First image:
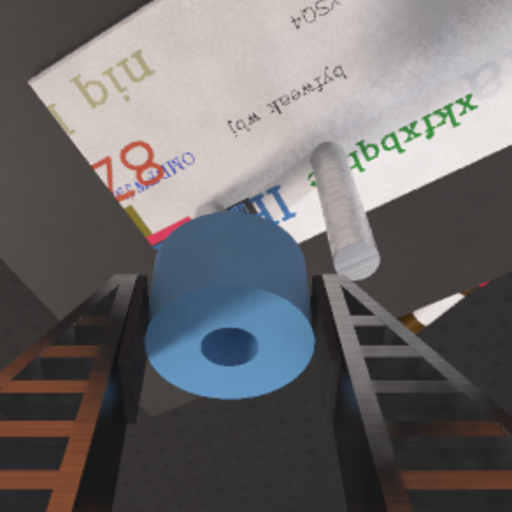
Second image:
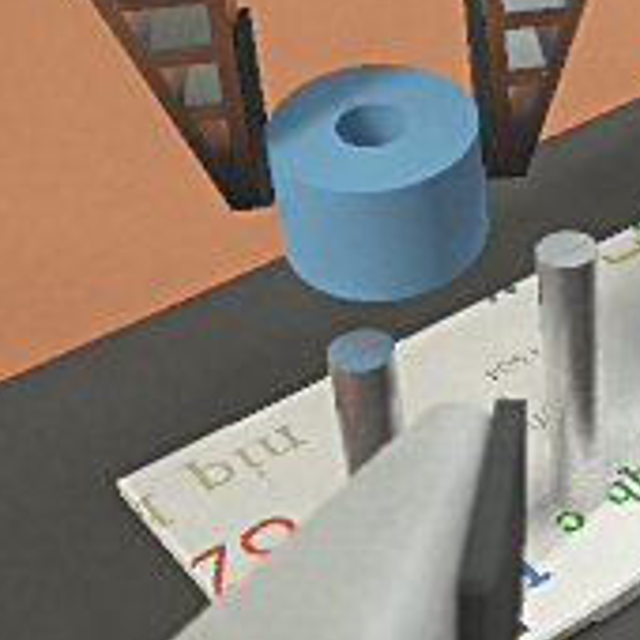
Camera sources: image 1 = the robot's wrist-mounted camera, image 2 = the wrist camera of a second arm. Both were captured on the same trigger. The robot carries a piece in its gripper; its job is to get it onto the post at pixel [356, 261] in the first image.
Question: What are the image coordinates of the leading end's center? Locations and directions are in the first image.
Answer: [229, 271]

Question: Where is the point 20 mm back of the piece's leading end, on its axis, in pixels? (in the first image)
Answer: [229, 345]

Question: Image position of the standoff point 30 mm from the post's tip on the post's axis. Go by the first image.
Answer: [383, 358]

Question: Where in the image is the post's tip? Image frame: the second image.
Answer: [566, 249]

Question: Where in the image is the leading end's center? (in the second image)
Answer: [386, 233]

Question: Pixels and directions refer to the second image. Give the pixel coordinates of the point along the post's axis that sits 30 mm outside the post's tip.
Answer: [556, 78]

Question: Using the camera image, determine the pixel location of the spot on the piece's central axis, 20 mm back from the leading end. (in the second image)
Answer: [372, 127]

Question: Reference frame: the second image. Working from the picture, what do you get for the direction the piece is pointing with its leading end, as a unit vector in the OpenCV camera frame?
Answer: [0.02, 0.77, 0.64]

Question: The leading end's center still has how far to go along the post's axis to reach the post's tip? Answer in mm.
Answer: 6.0 mm

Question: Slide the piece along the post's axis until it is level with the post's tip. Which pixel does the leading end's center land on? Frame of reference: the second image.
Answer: [390, 265]

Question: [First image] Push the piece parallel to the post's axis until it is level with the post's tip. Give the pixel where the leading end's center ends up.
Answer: [229, 255]

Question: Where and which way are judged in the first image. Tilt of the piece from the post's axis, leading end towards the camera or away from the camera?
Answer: Towards

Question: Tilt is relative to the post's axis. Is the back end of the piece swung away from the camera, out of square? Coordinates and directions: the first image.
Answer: Yes

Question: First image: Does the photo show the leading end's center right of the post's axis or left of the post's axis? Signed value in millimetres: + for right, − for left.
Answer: -26.2

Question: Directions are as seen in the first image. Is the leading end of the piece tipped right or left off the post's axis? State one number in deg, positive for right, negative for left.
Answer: 1

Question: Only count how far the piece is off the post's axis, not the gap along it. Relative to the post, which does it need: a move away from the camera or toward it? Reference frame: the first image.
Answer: away
